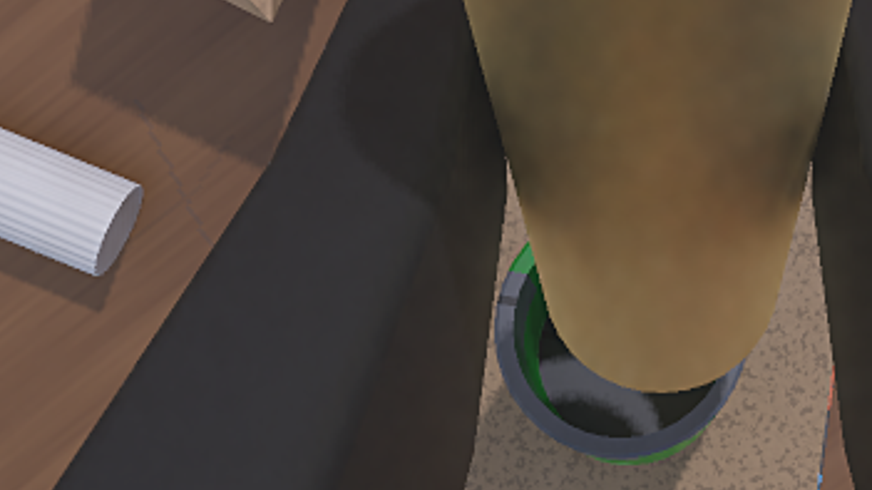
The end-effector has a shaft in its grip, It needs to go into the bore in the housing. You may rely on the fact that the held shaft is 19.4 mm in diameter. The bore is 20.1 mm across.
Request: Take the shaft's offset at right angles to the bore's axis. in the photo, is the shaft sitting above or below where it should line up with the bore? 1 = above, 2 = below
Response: 1
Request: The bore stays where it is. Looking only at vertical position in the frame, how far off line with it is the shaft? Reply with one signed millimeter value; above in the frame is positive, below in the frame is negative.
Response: +2.2 mm
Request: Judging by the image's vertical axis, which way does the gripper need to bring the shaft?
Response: Down
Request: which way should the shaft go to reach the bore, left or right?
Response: left
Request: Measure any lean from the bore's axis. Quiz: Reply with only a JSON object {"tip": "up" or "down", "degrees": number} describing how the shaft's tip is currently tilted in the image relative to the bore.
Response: {"tip": "down", "degrees": 7}
